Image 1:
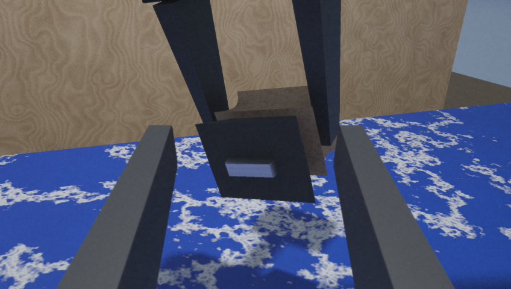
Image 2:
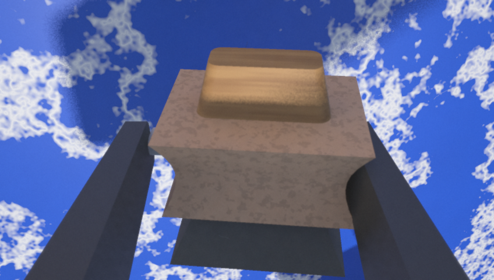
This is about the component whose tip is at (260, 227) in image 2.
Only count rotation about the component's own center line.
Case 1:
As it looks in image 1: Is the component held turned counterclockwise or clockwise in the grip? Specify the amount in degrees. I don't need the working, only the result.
4.8° counterclockwise

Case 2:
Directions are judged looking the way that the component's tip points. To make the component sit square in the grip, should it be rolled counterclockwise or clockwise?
counterclockwise
